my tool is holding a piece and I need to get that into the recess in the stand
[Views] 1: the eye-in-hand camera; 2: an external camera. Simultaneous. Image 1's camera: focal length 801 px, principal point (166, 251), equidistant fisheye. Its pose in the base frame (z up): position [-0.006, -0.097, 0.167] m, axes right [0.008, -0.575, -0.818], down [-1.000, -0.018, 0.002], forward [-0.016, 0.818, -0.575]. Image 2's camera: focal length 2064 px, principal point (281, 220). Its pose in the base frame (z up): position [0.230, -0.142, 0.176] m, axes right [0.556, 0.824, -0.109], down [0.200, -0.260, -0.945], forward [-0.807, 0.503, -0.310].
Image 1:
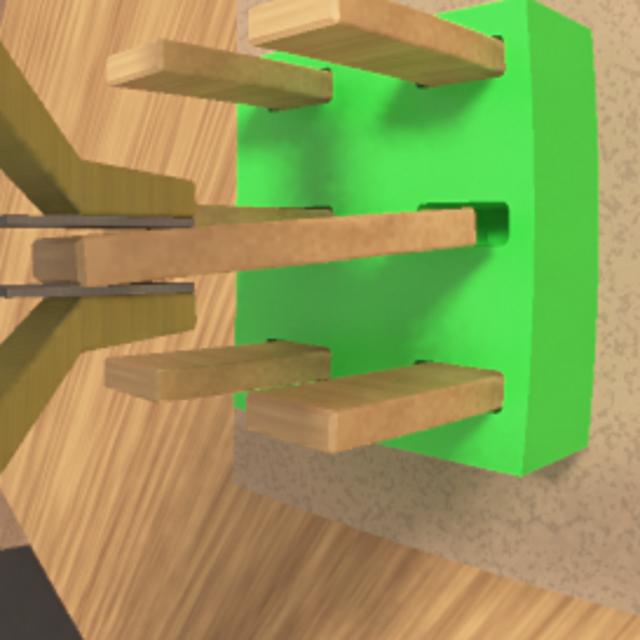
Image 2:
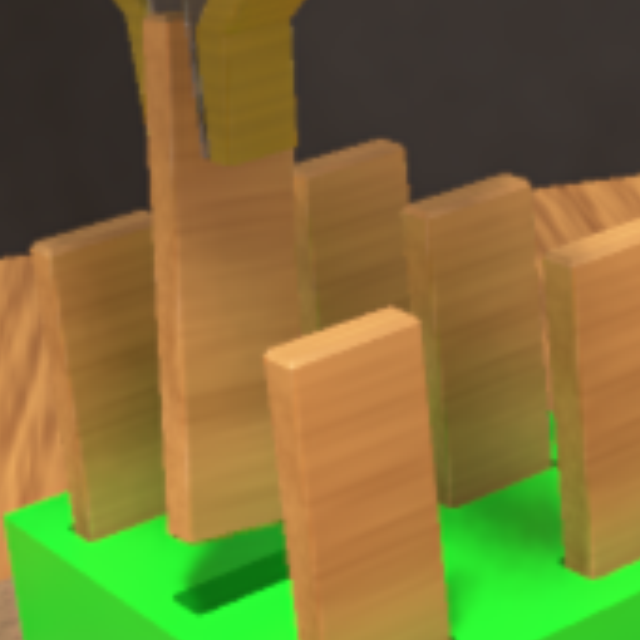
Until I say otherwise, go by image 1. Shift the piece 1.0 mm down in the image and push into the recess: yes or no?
No. That move goes the wrong way. Swing the piece's tail end 5 degrees up in the image and 8 degrees closer to the camera, pivoting on its tip. Shift the piece 1.0 mm up in the image. Then slide it straight in.

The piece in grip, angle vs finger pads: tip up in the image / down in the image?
up

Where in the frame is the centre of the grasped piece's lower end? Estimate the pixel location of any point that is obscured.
(437, 227)

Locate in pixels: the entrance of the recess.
(461, 223)

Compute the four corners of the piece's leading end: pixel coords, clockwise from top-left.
(402, 216), (473, 213), (475, 240), (403, 241)

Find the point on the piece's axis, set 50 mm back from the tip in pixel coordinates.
(205, 248)

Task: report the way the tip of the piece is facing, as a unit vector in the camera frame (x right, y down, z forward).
[0.89, -0.08, 0.45]

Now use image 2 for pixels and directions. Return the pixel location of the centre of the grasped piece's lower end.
(238, 527)

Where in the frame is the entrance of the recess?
(248, 579)

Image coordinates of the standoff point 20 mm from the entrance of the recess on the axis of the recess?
(231, 453)

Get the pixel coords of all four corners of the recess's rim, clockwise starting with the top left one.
(168, 596), (294, 544), (326, 563), (198, 617)

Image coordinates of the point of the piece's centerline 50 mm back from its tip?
(223, 183)

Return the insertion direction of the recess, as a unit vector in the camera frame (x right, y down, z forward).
[0.11, 0.94, 0.31]

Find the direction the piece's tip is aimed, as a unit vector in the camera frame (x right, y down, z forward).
[0.04, 0.98, 0.17]

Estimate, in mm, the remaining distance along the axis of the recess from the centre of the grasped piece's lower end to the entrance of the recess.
8.0 mm

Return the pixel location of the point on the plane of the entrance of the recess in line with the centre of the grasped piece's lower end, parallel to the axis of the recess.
(244, 577)

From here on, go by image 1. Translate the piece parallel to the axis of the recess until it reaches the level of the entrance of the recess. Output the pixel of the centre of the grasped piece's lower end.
(460, 228)
